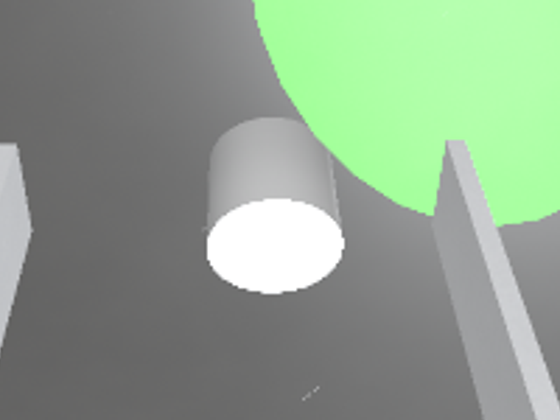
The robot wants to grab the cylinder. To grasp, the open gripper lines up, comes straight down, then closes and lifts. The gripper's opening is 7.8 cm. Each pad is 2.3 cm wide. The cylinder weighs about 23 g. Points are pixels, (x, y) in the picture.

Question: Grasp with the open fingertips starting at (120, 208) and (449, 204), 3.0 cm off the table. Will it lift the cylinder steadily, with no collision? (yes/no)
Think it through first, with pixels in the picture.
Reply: Way in: clear.
Between the pads: nothing. They close 0.2 cm short of it.
Answer: no
